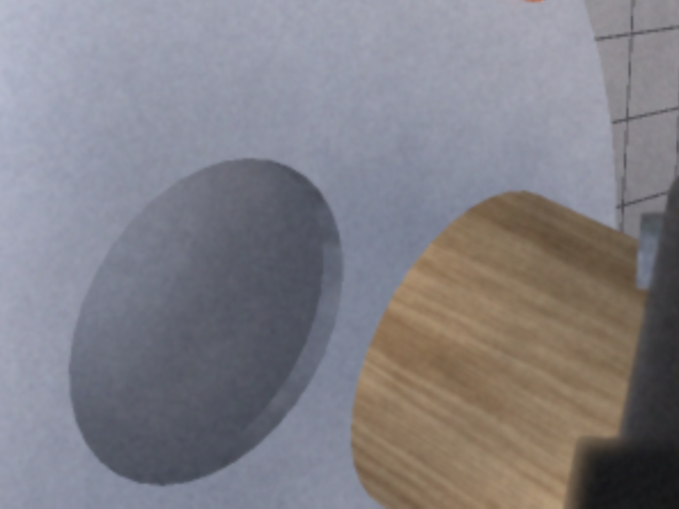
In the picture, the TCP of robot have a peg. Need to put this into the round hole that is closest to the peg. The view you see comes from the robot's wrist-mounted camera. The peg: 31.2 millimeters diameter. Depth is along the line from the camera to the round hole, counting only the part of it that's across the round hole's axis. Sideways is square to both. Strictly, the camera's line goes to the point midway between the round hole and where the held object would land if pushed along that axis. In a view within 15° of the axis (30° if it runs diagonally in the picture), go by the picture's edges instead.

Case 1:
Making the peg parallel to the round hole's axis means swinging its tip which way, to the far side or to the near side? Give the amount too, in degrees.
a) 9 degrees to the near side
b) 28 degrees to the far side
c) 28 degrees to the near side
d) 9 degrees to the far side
d
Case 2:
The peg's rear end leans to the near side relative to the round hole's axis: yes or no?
no
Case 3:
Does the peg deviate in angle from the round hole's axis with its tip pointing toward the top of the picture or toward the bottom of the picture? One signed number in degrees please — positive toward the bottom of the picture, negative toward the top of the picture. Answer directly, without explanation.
-6
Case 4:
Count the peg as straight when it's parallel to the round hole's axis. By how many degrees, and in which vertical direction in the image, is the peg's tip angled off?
6° up
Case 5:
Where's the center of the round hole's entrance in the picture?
[217, 316]
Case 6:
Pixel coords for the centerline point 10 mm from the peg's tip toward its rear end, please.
[546, 388]
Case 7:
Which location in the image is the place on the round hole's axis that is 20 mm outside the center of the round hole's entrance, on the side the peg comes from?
[328, 363]
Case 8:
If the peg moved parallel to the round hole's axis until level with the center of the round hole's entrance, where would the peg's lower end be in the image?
[246, 261]
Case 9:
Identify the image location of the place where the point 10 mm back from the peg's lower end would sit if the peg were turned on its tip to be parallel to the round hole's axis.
[542, 373]
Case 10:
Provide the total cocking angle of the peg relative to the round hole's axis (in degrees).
11
